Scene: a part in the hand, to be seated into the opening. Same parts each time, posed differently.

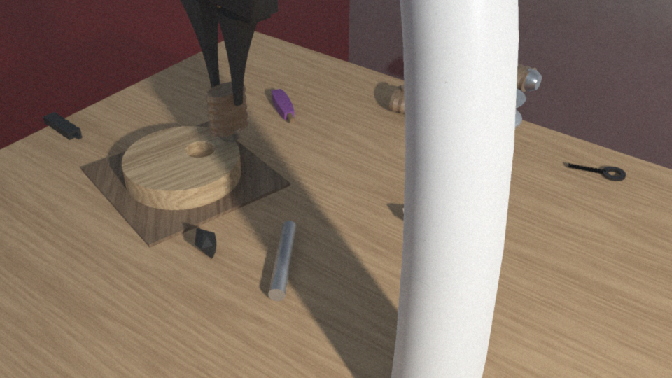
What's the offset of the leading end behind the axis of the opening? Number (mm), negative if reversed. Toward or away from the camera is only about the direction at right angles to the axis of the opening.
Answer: 6.3
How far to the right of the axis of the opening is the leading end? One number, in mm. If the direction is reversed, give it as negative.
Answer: 28.1
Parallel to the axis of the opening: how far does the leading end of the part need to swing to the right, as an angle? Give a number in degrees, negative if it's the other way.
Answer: 0

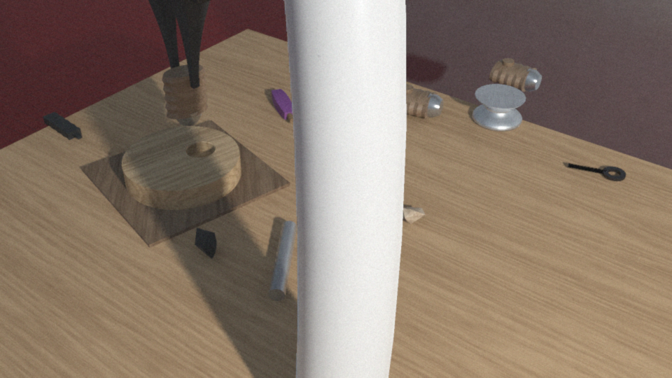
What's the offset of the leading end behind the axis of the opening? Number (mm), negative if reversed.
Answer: 13.8
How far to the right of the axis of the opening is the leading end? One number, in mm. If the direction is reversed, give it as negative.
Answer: -7.2
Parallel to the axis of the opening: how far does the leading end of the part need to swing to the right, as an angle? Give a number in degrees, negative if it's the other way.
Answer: 1

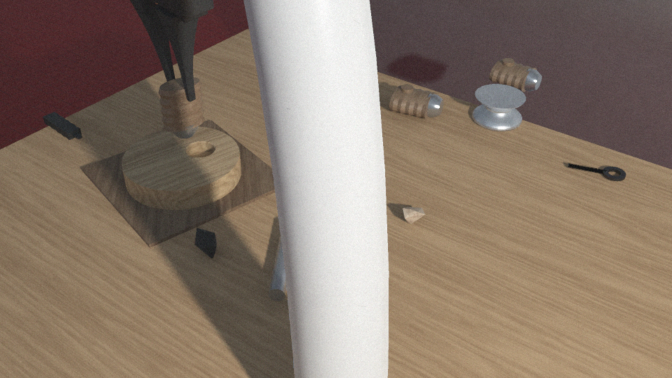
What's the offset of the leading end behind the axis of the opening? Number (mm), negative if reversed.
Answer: 7.5
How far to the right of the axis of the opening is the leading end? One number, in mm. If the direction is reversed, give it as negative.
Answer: -11.8
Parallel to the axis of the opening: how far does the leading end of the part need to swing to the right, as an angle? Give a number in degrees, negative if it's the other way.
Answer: 2

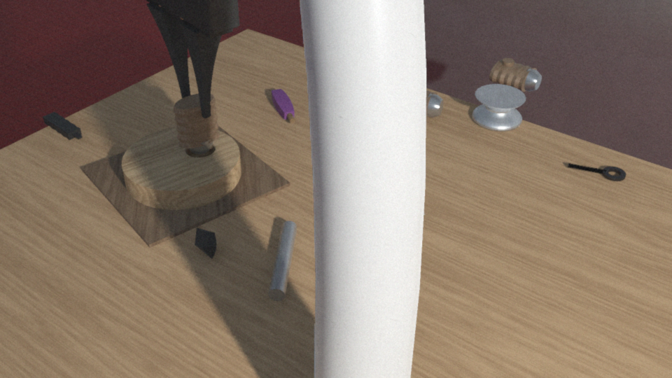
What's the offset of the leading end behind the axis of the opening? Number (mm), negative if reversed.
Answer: 0.0
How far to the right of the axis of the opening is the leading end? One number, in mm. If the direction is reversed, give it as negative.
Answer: 0.0
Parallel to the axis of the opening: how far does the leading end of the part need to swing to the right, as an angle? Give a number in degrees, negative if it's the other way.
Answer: 0

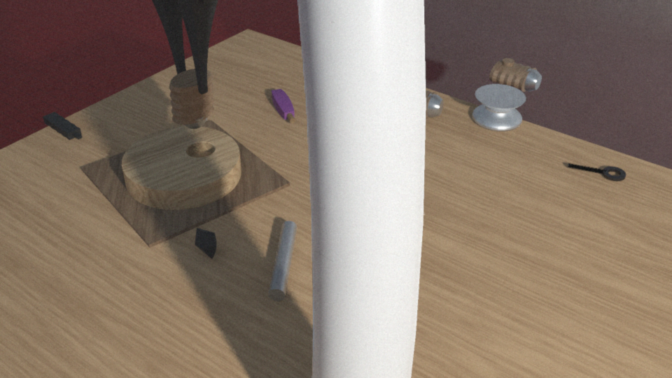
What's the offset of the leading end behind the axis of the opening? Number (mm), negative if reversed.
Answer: 4.5
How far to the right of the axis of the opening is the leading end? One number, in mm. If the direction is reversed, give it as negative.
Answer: -2.6
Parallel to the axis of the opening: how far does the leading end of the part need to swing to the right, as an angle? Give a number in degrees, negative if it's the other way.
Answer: 3

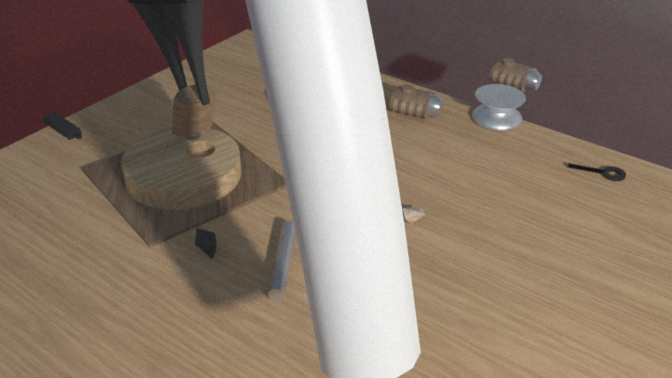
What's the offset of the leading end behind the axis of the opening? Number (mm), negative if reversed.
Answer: 12.0
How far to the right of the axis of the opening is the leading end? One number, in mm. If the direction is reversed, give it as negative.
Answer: -6.2
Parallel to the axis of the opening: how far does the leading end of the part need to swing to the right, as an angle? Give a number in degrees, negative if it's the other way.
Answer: 9

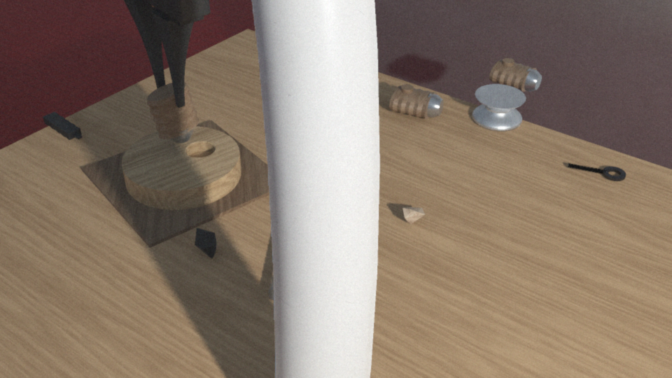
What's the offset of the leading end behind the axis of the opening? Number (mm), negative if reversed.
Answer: 8.5
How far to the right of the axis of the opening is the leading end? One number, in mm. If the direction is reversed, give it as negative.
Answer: -14.6
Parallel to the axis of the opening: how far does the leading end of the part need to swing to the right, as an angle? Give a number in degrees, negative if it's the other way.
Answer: -8

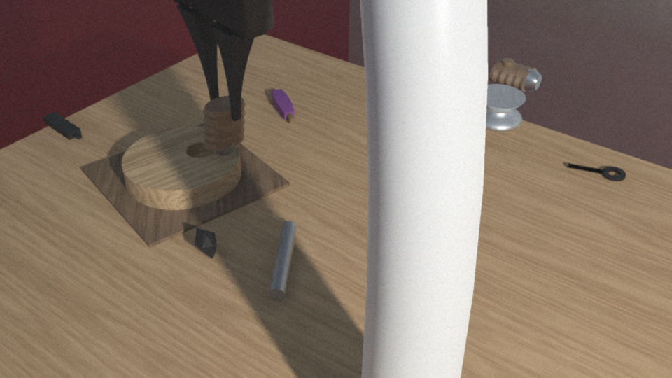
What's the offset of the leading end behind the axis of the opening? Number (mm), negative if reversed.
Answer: -7.2
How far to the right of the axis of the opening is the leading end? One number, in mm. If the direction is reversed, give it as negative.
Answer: 21.1
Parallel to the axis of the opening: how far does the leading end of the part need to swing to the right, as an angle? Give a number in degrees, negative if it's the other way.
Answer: 5
